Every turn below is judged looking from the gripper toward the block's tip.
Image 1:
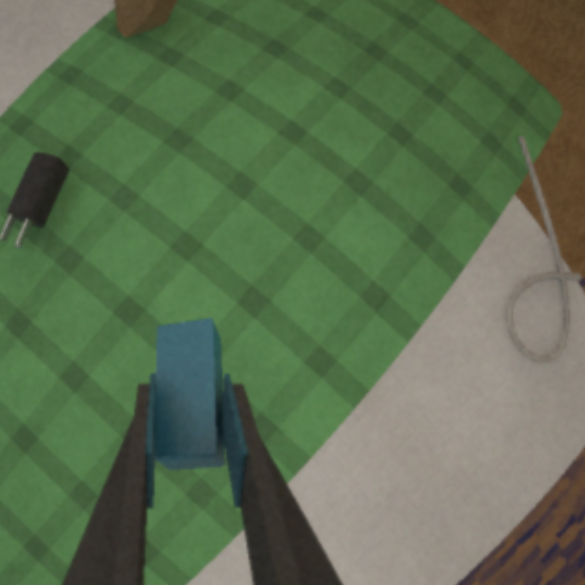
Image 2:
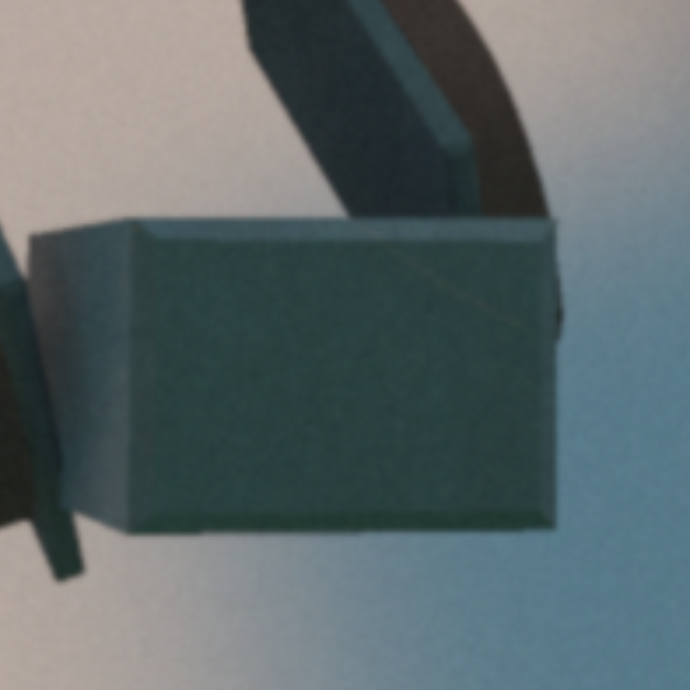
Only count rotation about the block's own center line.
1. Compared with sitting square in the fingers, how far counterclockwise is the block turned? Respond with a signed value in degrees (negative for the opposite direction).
17
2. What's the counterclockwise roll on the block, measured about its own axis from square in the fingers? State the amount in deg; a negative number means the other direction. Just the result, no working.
17
